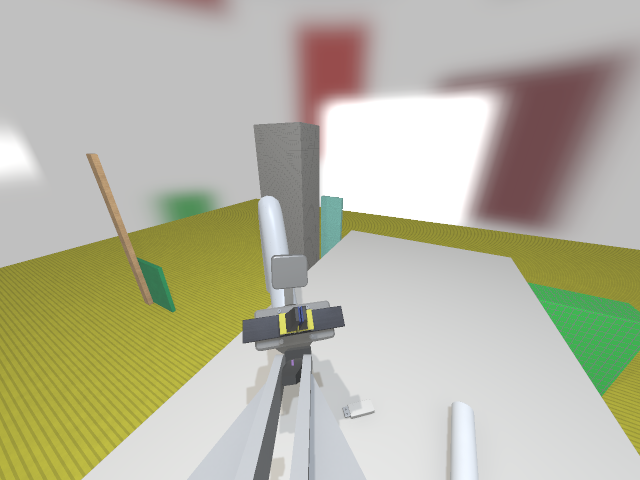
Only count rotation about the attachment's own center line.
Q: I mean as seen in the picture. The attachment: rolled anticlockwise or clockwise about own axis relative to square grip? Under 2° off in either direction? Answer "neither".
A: Anticlockwise
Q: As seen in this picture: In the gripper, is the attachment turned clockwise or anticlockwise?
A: Anticlockwise
